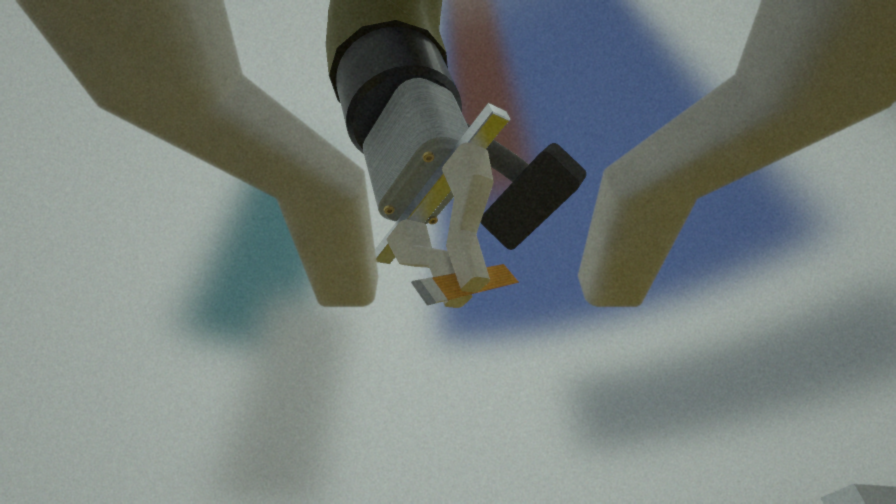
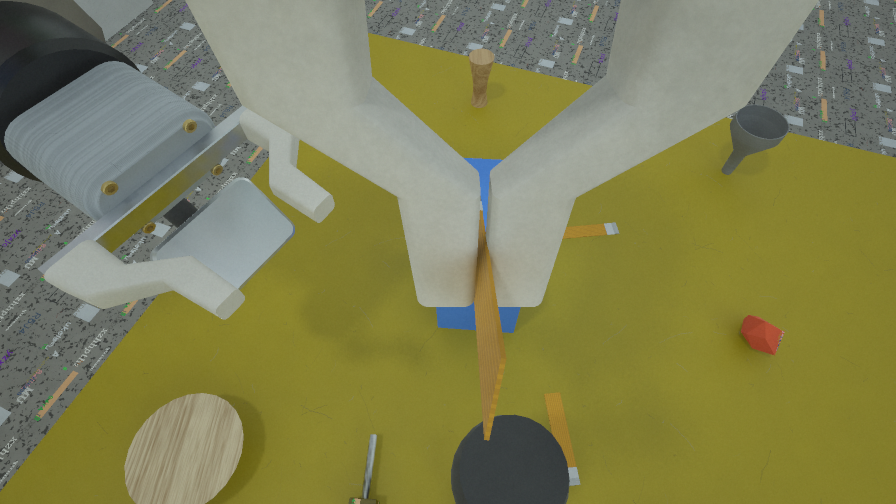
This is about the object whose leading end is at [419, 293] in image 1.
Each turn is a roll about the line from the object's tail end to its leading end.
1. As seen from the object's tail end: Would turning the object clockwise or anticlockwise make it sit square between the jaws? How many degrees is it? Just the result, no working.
Anticlockwise, 7°
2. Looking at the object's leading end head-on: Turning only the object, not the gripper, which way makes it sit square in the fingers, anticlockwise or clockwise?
Clockwise
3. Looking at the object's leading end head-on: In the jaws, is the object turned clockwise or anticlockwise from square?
Anticlockwise
